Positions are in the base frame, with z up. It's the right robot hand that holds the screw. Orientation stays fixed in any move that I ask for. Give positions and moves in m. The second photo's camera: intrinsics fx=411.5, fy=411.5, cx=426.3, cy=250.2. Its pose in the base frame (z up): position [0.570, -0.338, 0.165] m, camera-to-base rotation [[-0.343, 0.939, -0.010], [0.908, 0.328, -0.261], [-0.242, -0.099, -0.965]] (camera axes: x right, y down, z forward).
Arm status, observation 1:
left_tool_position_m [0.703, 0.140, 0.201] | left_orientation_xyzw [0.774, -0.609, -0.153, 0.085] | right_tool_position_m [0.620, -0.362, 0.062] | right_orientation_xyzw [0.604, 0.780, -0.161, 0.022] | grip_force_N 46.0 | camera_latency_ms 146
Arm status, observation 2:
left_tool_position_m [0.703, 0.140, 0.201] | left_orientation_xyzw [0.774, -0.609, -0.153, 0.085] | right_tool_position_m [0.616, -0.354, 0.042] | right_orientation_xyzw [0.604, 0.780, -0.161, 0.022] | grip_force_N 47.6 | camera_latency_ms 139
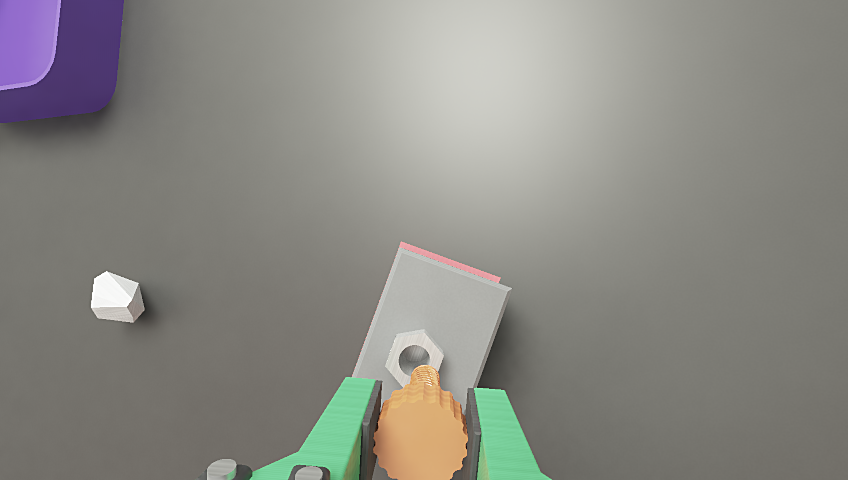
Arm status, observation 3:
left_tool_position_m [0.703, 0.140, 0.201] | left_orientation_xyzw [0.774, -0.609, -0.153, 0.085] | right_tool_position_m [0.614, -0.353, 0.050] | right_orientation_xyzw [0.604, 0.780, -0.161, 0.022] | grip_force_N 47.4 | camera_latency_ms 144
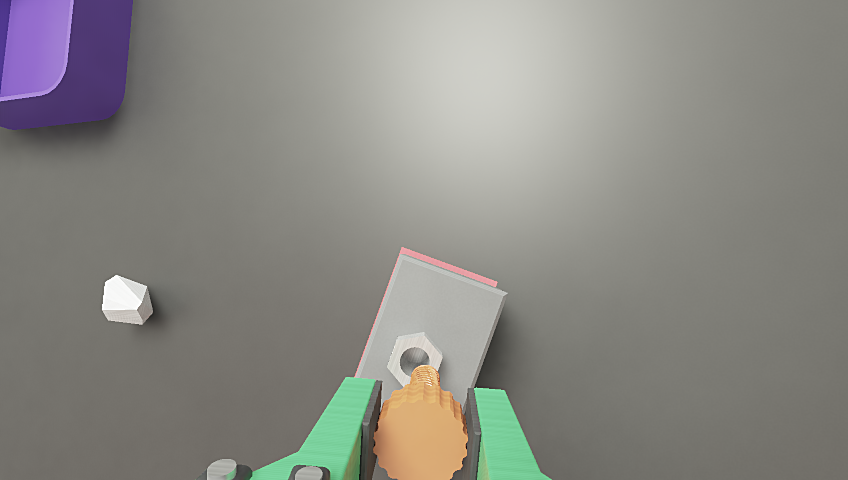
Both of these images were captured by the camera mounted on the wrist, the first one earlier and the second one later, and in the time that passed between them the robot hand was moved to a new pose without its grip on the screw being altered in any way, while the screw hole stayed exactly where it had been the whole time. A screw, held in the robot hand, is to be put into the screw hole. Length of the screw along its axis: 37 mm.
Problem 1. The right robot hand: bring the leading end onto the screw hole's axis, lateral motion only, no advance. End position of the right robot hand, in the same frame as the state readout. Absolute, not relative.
[0.612, -0.357, 0.051]
